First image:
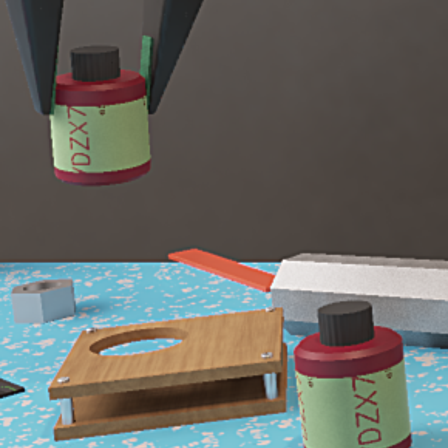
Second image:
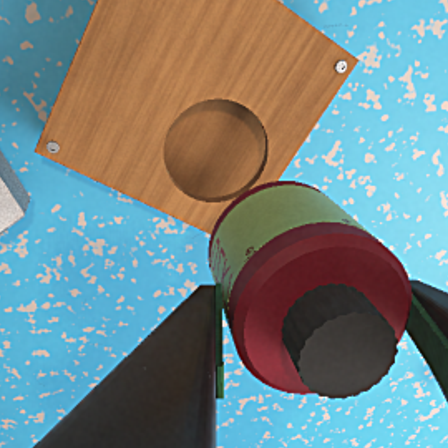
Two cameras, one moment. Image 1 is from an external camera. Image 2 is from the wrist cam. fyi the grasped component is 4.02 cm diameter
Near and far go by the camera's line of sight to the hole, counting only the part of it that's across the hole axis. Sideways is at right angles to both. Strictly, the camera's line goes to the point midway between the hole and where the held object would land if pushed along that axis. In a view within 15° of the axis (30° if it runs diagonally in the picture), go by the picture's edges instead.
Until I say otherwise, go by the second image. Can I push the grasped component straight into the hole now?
No. Swing the grasped component's back end 3 deg left and 7 deg to the far side, pivoting on its leading end. Shift the grasped component 0.006 m left and 0.004 m to the near side. Then slide it straight in.

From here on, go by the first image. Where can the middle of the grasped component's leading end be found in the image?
[103, 175]

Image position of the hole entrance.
[139, 341]

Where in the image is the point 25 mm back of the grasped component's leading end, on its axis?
[99, 118]

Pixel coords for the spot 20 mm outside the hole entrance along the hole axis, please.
[134, 297]

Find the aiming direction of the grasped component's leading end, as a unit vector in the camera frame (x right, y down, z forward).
[0.01, 0.97, 0.22]

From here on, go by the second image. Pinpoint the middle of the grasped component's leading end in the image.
[276, 247]

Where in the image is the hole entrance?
[216, 153]

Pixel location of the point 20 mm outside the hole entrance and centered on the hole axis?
[223, 172]

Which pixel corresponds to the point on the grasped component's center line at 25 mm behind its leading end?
[301, 286]

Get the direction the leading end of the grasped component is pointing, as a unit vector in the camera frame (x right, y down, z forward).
[-0.16, -0.45, 0.88]

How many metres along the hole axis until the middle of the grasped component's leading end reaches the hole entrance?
0.076 m

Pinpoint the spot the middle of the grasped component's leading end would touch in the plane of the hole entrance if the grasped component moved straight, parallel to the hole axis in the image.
[232, 155]

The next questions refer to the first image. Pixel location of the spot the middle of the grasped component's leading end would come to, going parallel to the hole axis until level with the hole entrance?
[124, 344]

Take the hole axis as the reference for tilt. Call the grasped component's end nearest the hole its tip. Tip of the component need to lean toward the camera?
Yes

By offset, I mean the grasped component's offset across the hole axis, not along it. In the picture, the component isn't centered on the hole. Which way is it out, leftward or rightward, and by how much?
Leftward, 7 mm

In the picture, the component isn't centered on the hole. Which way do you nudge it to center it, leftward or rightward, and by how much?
Rightward, 7 mm
